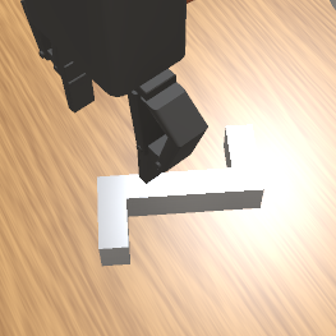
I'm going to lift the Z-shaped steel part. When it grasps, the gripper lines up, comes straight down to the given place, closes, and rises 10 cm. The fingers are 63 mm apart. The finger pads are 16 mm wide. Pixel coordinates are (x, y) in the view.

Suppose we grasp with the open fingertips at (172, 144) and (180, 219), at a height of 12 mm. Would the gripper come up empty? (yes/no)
no
